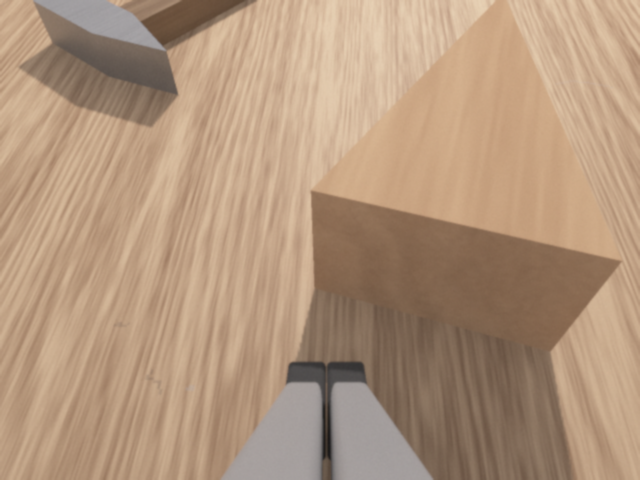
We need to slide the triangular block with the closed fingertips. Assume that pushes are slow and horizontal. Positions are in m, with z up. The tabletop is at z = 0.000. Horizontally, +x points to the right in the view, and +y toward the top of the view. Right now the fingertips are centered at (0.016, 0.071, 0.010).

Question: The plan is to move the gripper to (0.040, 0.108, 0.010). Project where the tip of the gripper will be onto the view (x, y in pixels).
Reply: (411, 262)

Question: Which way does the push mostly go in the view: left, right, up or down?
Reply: up

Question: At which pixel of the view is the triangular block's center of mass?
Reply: (460, 178)

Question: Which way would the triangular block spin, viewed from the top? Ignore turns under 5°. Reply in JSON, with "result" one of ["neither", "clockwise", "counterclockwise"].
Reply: {"result": "neither"}
